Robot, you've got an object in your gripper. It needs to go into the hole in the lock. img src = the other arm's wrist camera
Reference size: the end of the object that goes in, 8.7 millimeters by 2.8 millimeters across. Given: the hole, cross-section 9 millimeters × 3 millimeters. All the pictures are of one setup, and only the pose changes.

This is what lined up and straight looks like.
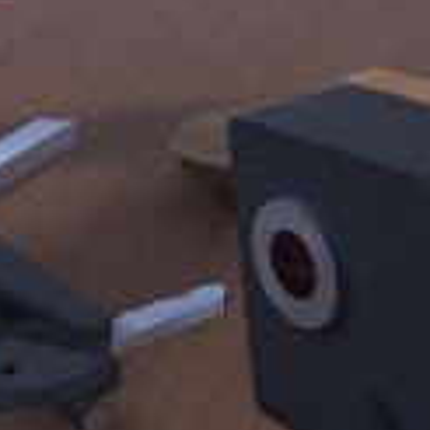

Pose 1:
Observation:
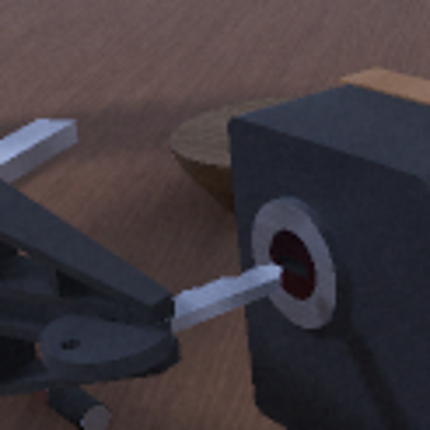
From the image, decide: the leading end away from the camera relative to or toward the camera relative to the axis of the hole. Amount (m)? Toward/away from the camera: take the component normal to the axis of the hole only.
Toward, 0.0024 m
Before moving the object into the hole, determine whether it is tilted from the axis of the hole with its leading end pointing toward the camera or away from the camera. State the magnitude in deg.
Away, 0.1°
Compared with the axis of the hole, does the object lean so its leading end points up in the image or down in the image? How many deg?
Down, 0.3°

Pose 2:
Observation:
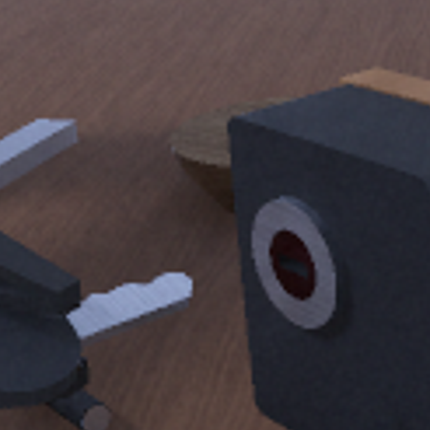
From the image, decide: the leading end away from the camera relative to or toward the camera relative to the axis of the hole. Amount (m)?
Toward, 0.0025 m
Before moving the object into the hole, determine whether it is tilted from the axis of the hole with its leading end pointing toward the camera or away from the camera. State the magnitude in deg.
Away, 7.4°
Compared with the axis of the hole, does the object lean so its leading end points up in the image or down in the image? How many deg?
Down, 0.8°
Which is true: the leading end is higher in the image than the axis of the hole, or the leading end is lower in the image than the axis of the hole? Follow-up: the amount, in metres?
Higher, 0.0042 m

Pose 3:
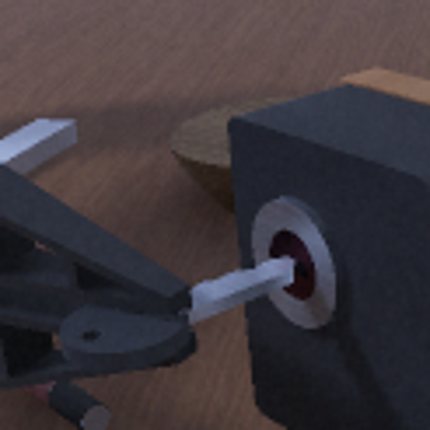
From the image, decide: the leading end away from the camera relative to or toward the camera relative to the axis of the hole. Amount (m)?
0.0000 m
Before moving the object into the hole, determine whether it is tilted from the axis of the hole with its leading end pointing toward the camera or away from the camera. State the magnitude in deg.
Away, 0.1°
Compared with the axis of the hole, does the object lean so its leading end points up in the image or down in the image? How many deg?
0.0°
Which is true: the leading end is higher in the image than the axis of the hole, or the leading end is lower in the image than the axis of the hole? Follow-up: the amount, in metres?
Higher, 0.0001 m

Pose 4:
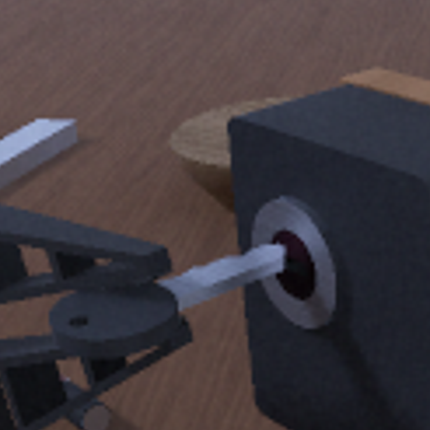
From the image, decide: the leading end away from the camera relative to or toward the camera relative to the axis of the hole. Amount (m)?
Away, 0.0011 m
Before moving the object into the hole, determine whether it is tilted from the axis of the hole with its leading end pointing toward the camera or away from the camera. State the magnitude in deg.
0.0°
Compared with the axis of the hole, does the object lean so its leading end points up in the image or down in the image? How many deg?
0.0°
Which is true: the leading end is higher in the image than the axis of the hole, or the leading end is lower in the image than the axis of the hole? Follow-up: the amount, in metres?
Higher, 0.0032 m

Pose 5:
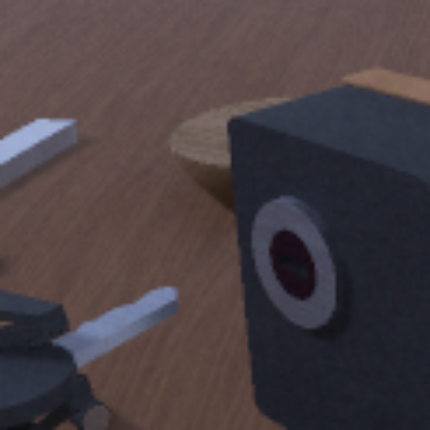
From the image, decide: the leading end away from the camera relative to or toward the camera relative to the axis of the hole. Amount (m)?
Away, 0.0057 m
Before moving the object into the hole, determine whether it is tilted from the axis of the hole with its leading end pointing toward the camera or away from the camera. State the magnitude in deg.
Away, 6.2°
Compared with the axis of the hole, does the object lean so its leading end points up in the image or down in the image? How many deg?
Up, 5.7°
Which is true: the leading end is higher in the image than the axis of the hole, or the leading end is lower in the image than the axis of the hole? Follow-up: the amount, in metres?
Higher, 0.0031 m

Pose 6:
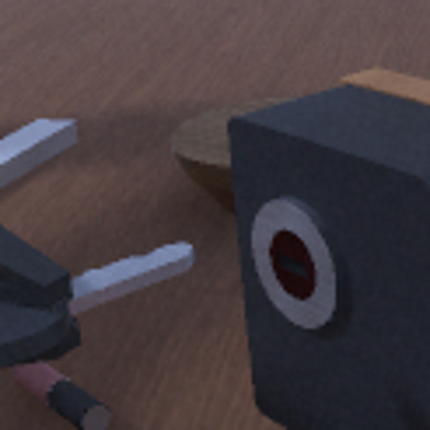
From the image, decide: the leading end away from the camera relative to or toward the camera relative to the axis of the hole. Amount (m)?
Toward, 0.0059 m
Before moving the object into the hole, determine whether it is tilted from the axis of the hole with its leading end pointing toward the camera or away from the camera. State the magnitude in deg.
0.0°
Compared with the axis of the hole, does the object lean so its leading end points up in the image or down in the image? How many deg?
0.0°
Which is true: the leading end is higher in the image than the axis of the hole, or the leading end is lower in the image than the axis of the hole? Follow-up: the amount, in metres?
Higher, 0.0095 m

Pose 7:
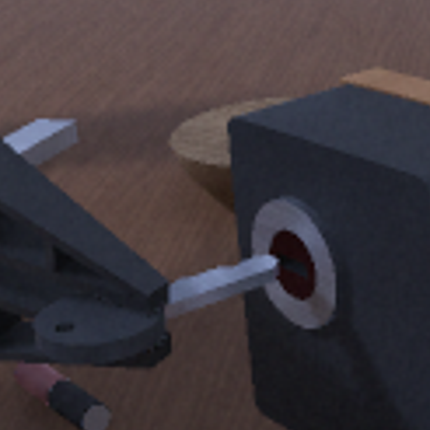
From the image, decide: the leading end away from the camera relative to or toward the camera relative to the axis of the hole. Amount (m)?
Toward, 0.0007 m
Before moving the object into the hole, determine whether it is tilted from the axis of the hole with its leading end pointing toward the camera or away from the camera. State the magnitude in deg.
Toward, 0.4°
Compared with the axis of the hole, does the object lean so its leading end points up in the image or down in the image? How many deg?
Down, 2.0°
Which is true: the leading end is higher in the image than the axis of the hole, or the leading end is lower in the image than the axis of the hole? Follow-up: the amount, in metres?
Higher, 0.0016 m
